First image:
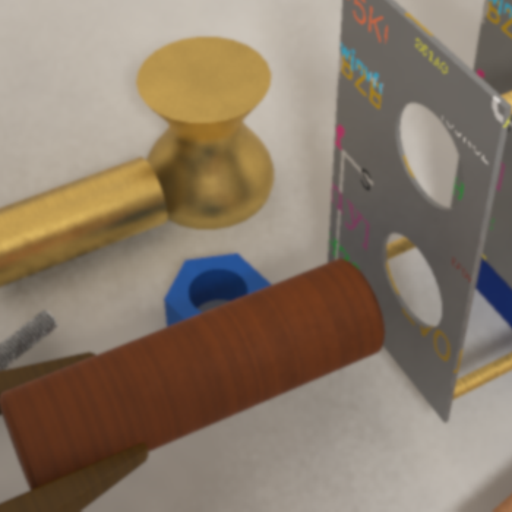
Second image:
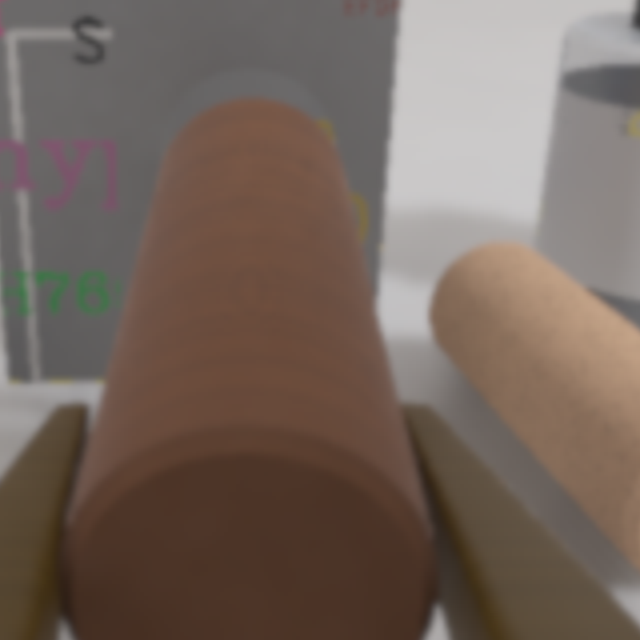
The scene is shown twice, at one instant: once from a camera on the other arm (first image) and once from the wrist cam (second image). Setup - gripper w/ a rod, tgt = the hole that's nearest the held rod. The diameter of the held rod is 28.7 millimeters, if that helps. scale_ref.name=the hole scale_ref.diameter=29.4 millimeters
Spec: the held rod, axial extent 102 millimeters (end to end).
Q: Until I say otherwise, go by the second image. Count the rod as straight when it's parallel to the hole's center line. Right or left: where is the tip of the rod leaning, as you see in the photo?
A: right
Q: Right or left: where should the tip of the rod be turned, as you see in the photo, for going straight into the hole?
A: left
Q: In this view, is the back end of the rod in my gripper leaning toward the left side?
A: Yes
